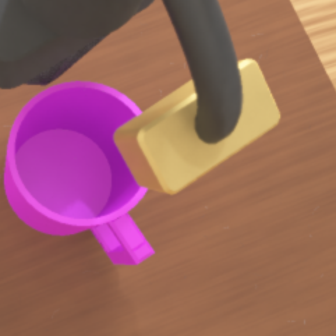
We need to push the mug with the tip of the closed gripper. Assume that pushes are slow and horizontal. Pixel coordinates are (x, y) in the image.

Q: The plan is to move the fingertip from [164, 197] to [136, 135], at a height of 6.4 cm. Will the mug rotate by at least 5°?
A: Yes.
